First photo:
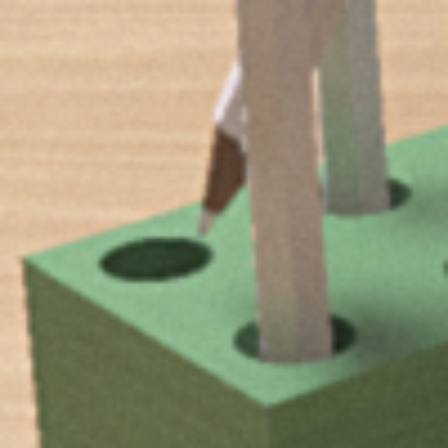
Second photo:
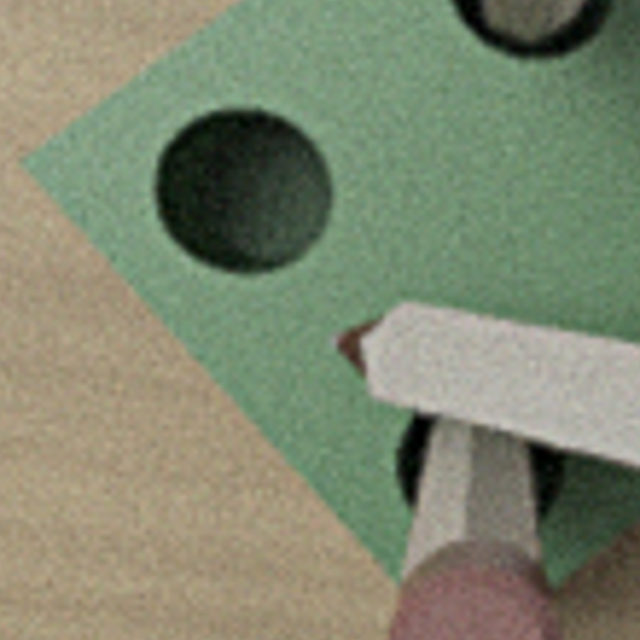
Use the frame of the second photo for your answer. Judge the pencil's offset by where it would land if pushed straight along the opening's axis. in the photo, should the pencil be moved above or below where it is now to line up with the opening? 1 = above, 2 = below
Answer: 1

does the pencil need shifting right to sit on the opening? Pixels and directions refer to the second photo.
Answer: no

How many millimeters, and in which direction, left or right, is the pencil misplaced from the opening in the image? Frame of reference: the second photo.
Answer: 7.2 mm, right

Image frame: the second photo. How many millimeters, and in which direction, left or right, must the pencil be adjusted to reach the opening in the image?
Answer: 7.2 mm, left

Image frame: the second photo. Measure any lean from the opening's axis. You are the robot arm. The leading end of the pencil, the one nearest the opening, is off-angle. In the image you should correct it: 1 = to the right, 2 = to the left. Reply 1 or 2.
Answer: 1

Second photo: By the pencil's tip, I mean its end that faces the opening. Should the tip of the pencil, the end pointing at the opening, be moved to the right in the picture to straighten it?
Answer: Yes

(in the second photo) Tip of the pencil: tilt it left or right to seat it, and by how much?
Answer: Right by 27°

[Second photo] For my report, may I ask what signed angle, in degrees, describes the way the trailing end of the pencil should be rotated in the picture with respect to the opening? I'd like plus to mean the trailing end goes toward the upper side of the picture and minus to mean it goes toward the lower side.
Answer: +3°

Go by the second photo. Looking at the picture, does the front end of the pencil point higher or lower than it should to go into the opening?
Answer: higher
